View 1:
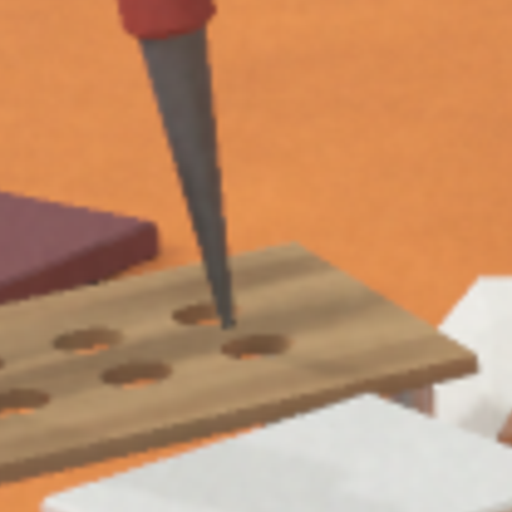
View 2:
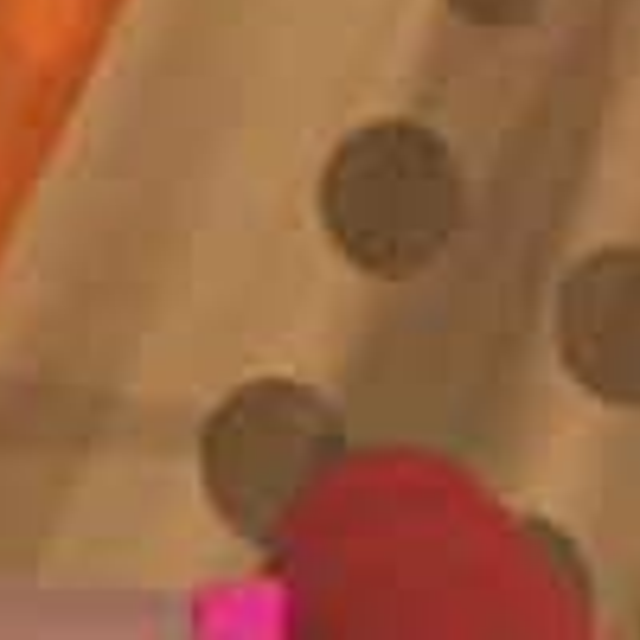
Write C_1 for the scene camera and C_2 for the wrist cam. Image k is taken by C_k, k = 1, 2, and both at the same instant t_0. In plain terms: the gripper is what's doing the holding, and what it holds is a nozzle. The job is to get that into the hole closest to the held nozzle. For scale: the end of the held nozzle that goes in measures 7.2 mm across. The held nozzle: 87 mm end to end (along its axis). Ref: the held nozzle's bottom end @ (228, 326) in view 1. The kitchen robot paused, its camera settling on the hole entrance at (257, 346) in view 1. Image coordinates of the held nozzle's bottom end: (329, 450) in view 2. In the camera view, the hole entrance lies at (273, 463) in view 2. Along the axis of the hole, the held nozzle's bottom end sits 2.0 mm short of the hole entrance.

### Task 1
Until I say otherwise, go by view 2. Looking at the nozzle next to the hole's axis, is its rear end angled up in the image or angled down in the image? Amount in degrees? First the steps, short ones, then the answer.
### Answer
Tip at (329, 450)
30 mm back along its center line: (384, 579)
If it were straight, that would be at (303, 604)
The difference has a component of 24.1 px up in the image
At about 31.24 px/mm, that's 24.1 / 31.24 = 0.8 mm
Its rear end leans asin(0.8 / 30) = 2° that way, so its tip points down in the image
Final answer: 2° up
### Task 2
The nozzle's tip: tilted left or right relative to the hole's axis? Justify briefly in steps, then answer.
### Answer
Tip at (329, 450)
30 mm back along its center line: (384, 579)
If it were straight, that would be at (303, 604)
The difference has a component of 80.8 px right
At about 26.99 px/mm, that's 80.8 / 26.99 = 3.0 mm
Its rear end leans asin(3.0 / 30) = 6° that way, so its tip points left
Final answer: left
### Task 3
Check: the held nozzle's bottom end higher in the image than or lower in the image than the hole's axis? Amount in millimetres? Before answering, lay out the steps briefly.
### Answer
Tip at (329, 450), hole at (273, 463)
Gap along the axis ≈ 2.0 mm
Pushed straight in, it lands at (330, 442)
Its miss has a component of 20.8 px up in the image
Scale that way ≈ 22.76 px/mm
Offset = 20.8 / 22.76 = 0.9 mm
Final answer: 0.9 mm higher
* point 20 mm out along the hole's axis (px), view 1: (239, 161)
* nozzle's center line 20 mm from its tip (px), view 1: (192, 141)
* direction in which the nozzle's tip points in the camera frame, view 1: [0.16, 0.96, 0.24]
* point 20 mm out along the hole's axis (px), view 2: (247, 556)
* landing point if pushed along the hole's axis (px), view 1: (230, 345)
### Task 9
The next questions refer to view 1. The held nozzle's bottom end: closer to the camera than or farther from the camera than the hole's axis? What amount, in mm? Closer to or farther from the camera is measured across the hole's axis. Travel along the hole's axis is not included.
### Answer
1.3 mm farther
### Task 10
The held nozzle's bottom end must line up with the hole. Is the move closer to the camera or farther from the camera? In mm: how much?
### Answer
1.3 mm closer
